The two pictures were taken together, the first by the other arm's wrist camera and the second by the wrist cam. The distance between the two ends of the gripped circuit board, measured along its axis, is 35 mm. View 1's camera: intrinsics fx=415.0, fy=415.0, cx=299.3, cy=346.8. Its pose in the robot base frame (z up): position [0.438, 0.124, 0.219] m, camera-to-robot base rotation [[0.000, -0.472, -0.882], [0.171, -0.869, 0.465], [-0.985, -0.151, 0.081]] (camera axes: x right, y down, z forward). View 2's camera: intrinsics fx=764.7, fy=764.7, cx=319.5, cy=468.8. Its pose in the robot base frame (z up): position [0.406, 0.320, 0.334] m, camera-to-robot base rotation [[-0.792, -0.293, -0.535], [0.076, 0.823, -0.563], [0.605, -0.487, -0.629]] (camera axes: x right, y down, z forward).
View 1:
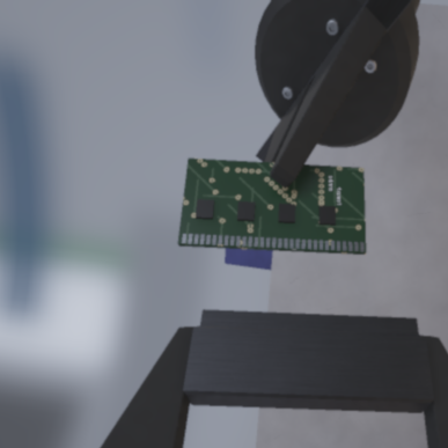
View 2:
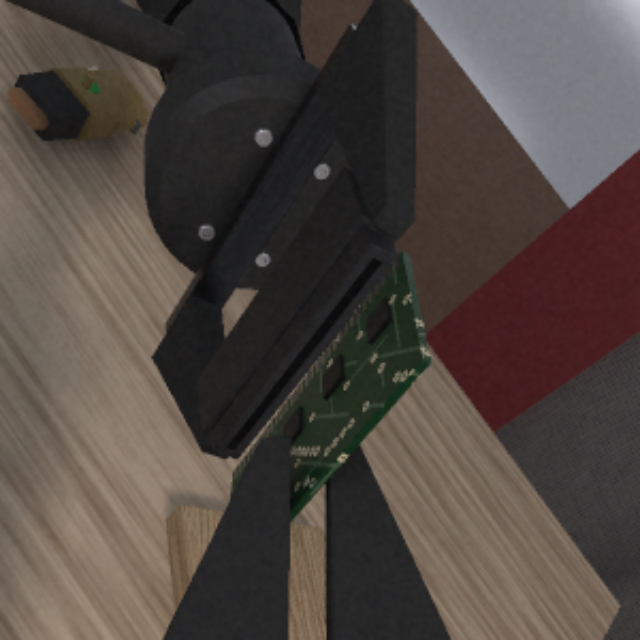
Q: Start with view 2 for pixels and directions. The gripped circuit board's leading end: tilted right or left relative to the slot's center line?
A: Right
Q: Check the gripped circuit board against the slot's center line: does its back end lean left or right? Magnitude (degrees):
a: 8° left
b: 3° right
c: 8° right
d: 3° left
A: a
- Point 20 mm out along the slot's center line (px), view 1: x=310, y=271
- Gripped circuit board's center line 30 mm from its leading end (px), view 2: x=310, y=474
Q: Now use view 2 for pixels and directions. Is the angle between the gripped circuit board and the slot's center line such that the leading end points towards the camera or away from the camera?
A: Away
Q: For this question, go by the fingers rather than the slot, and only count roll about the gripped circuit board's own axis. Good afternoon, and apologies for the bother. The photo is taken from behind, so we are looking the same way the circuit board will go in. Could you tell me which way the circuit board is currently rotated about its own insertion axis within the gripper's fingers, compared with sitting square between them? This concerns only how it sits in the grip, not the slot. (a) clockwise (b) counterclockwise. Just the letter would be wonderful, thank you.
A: a
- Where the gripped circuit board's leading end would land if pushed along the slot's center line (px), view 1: x=269, y=302
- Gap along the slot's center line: 22 mm
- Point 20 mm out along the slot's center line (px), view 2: x=309, y=424
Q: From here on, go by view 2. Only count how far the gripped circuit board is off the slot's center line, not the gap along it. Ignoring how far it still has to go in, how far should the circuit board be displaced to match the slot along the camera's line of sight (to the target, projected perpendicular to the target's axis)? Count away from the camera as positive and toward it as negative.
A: +16 mm
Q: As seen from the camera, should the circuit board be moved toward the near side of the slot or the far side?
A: far
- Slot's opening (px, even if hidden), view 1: x=309, y=319
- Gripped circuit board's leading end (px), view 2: x=311, y=374
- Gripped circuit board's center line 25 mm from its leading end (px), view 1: x=275, y=187
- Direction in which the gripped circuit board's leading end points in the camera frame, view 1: [-0.02, 0.96, -0.29]
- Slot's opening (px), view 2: x=296, y=364
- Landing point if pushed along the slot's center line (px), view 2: x=295, y=310
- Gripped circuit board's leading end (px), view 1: x=272, y=249
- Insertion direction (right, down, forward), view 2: [-0.17, -0.74, 0.65]
